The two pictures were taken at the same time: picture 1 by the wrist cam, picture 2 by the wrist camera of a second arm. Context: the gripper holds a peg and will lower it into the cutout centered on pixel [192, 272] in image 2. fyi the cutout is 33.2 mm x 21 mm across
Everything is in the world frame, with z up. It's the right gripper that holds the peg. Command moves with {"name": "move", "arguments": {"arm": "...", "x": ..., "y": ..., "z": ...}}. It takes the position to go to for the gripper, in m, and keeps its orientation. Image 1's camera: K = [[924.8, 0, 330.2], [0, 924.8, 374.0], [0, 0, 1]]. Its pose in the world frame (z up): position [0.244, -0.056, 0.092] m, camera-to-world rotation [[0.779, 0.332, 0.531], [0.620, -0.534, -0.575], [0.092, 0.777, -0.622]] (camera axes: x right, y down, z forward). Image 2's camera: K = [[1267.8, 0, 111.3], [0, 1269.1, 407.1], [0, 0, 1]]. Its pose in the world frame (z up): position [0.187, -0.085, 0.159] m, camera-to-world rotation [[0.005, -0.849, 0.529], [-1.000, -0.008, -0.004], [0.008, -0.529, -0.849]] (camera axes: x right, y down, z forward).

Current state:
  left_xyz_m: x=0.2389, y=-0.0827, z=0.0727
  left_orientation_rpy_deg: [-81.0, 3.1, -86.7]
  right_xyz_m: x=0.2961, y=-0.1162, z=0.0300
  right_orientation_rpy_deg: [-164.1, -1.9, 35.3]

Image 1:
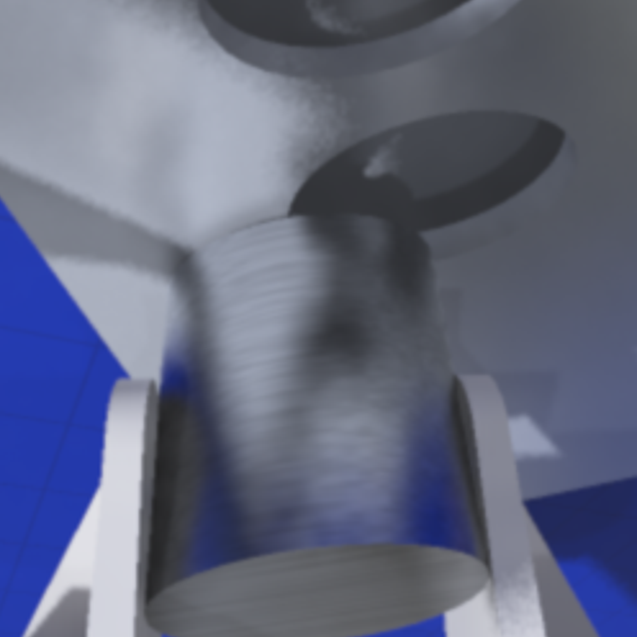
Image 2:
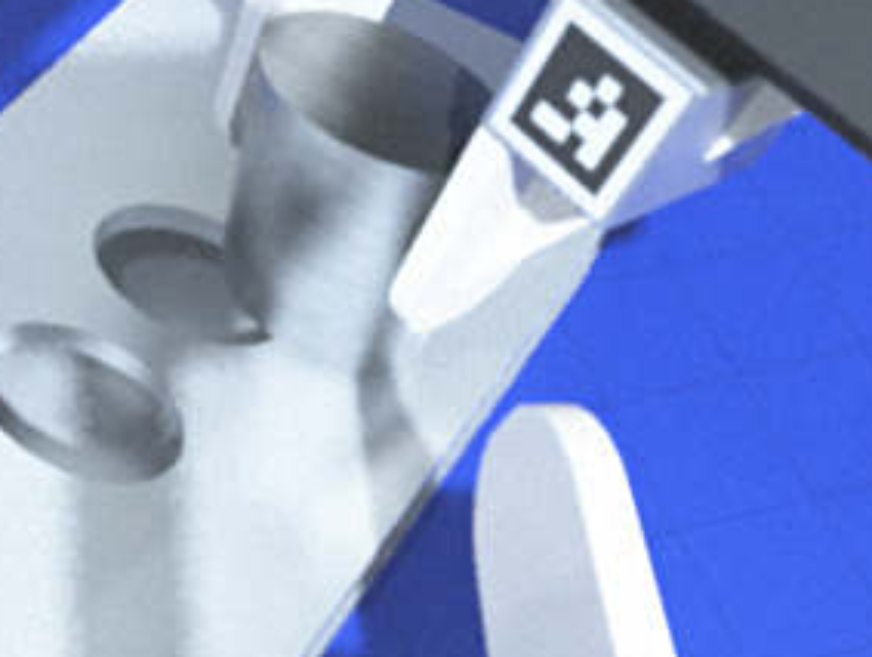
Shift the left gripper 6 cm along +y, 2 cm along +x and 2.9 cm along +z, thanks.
{"name": "move", "arguments": {"arm": "left", "x": 0.2589, "y": -0.0227, "z": 0.1017}}

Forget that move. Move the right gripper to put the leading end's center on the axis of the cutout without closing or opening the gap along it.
{"name": "move", "arguments": {"arm": "right", "x": 0.3015, "y": -0.0983, "z": 0.0300}}
